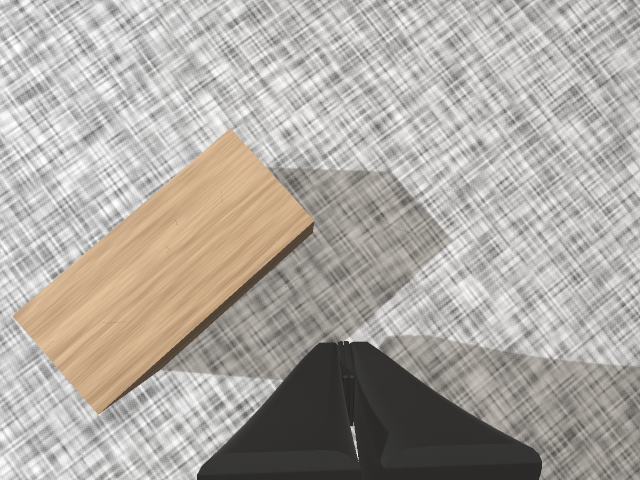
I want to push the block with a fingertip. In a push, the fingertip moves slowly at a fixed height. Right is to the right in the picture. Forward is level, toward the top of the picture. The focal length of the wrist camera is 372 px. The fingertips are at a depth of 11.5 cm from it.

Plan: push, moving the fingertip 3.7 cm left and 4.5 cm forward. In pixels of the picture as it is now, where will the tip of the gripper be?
(225, 219)

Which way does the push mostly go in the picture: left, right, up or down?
up

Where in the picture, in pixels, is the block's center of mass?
(190, 266)

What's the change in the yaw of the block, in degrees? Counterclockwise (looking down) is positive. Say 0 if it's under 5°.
32

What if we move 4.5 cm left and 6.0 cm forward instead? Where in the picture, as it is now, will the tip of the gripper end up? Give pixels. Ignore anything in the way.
(199, 171)
